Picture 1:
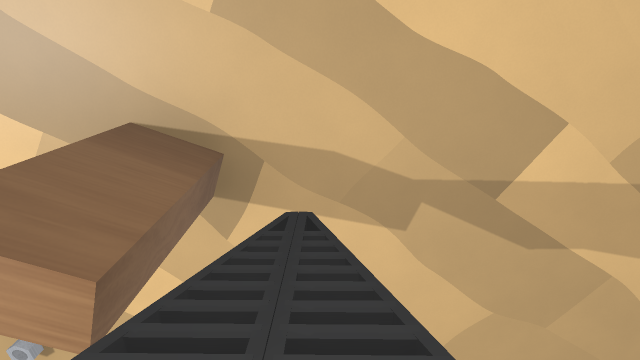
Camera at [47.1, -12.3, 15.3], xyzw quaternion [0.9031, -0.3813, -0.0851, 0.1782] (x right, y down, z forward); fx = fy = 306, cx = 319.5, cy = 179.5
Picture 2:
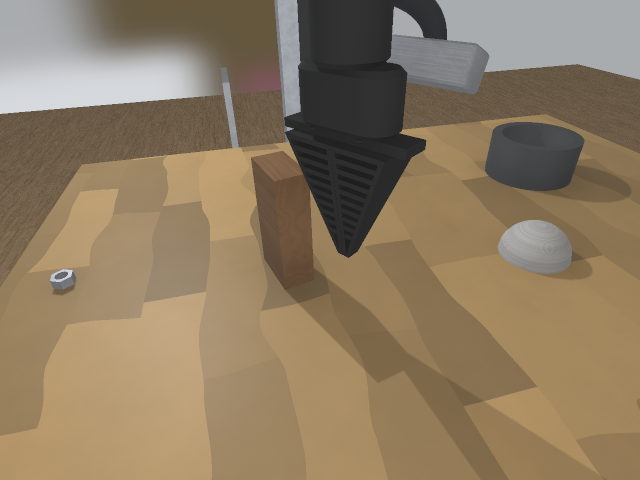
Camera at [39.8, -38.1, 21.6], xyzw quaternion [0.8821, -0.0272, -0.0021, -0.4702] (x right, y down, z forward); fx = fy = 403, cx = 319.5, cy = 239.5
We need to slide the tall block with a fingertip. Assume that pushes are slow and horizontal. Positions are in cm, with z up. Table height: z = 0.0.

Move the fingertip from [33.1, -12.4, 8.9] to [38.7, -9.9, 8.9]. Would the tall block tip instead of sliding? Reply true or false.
true
